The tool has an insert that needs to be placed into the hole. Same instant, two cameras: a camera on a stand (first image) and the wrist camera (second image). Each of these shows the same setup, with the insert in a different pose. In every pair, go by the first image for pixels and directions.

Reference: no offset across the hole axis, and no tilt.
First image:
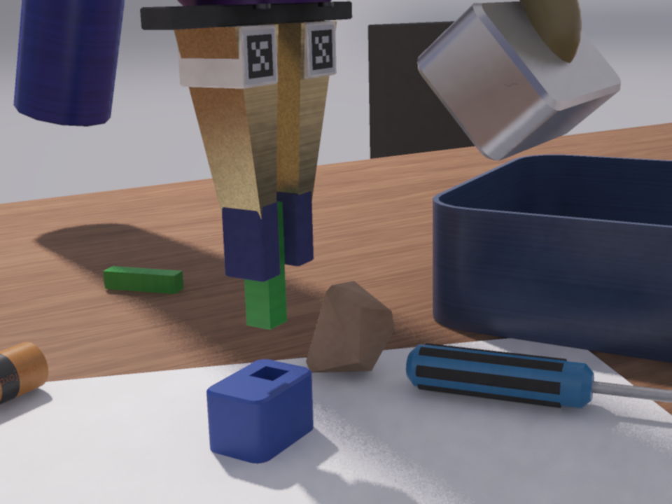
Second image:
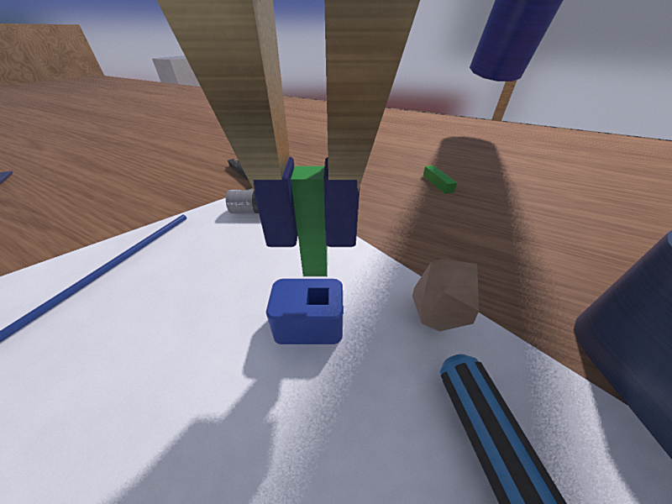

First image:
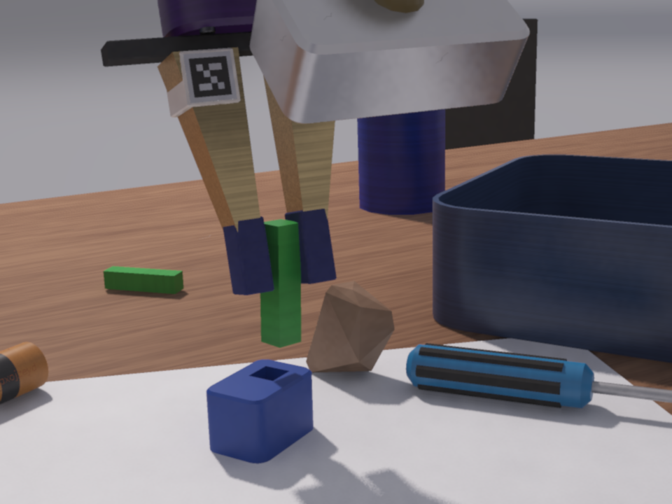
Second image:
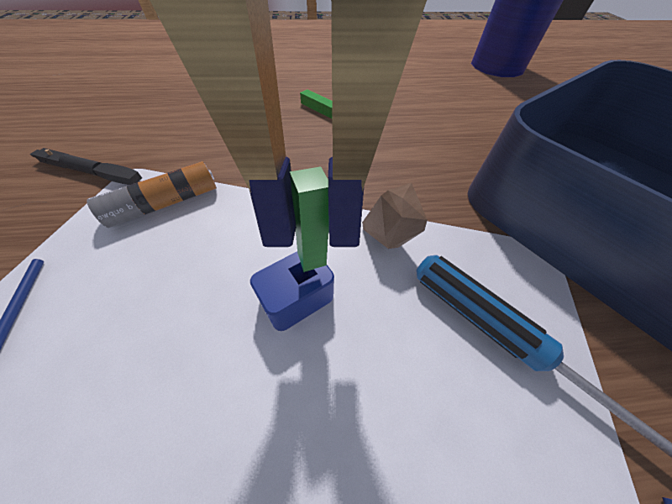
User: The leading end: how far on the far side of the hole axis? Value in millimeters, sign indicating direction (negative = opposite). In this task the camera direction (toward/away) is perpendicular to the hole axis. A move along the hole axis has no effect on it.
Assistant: 1.3
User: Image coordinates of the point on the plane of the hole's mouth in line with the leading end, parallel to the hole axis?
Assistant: [282, 371]
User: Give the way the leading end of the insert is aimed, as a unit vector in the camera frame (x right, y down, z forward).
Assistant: [0.00, 0.98, 0.21]

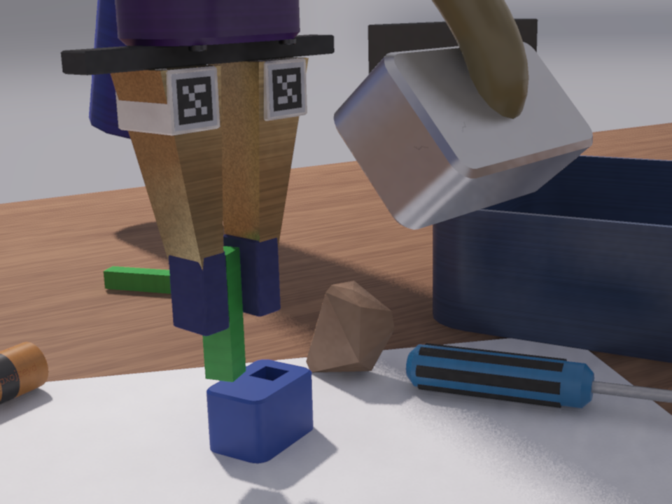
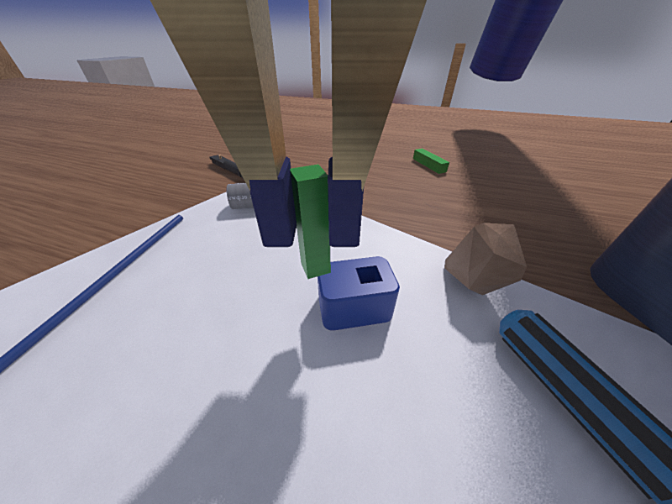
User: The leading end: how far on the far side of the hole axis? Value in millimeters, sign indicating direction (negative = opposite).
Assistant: -18.3
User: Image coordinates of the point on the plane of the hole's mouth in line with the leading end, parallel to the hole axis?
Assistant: [227, 397]
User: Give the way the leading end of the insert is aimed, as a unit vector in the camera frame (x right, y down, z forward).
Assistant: [0.02, 0.97, 0.25]

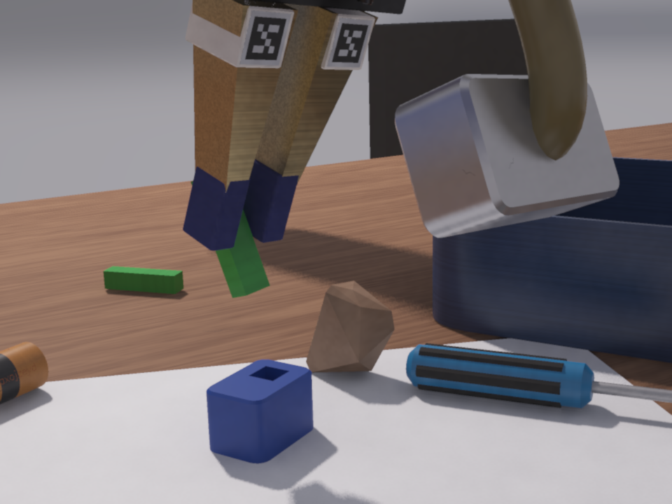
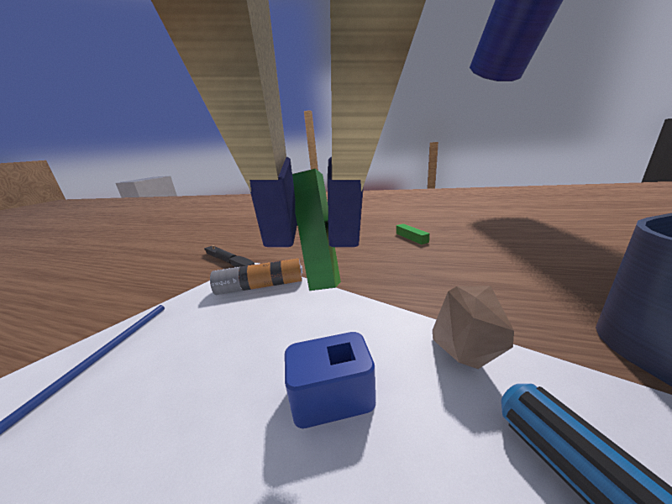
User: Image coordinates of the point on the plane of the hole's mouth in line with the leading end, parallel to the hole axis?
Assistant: [255, 373]
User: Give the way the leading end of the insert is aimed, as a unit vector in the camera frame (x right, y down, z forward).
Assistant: [0.33, 0.94, 0.08]

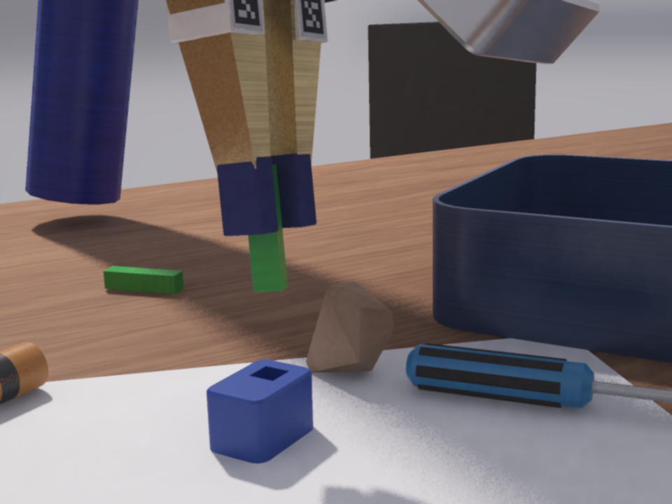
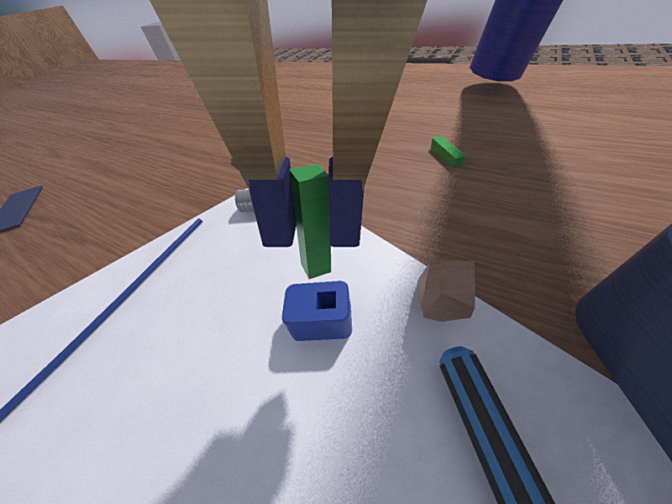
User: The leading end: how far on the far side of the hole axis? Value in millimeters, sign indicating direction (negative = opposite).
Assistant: -1.4
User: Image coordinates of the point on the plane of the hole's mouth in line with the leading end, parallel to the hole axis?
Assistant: [274, 374]
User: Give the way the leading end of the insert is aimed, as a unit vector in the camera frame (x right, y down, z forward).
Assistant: [0.09, 0.99, 0.09]
